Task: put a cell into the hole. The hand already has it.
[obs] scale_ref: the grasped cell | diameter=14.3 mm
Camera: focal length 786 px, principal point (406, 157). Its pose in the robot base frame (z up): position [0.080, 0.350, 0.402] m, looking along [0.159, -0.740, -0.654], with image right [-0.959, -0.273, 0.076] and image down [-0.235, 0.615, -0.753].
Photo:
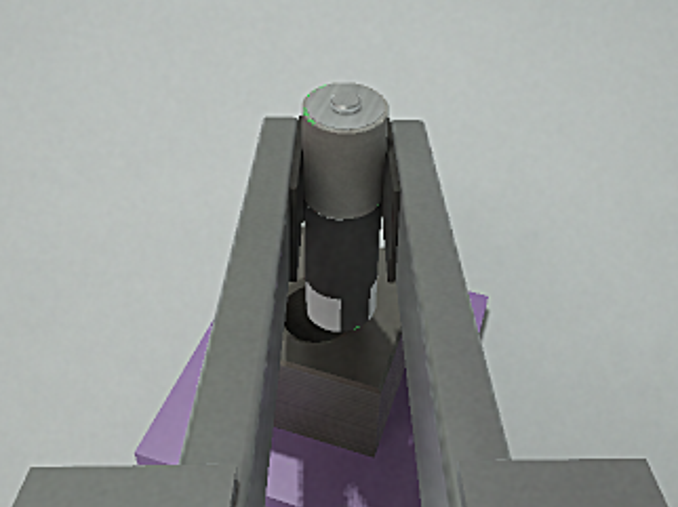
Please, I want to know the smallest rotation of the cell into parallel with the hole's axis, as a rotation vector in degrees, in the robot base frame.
[-2, -1, 0]

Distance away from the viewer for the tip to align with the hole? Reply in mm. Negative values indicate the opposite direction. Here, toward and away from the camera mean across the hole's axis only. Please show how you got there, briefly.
Tip at (340, 304), hole at (317, 308)
Gap along the axis ≈ 6.6 mm
Pushed straight in, it lands at (339, 324)
Its miss has a component of 16.1 px toward the viewer
Scale that way ≈ 3.83 px/mm
Offset = 16.1 / 3.83 = 4.2 mm
=> 4.2

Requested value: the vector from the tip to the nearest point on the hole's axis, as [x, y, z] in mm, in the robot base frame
[5.9, -2.4, 0.0]

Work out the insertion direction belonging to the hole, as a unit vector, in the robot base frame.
[0.00, 0.00, -1.00]

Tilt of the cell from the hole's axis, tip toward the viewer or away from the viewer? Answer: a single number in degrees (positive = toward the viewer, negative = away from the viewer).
2

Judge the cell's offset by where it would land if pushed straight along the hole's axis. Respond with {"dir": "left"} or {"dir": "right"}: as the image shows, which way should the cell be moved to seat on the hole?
{"dir": "left"}

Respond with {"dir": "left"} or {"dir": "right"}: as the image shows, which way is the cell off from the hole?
{"dir": "right"}

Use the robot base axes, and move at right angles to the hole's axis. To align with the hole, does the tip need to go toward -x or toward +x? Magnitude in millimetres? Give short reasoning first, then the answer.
Move to the right ≈ -4.8 mm, along [-0.94, -0.33, 0.00]
Move away from the viewer ≈ 4.2 mm, along [0.33, -0.94, 0.00]
x: -4.8 × -0.94 + 4.2 × 0.33 = 5.9 mm
=> 5.9 mm +x

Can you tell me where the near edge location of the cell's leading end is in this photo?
(340, 332)

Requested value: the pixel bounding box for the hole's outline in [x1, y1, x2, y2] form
[280, 280, 353, 338]

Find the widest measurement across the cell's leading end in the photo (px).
70

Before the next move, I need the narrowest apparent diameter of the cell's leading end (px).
54

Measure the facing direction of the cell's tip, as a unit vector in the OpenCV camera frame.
[-0.07, 0.77, 0.63]

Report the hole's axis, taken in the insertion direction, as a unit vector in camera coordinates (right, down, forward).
[-0.08, 0.75, 0.65]

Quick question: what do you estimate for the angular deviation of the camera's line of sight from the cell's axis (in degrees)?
40

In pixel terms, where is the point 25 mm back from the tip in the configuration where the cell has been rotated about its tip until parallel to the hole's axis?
(343, 218)

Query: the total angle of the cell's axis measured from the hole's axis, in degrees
2

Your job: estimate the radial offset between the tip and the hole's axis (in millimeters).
6.4
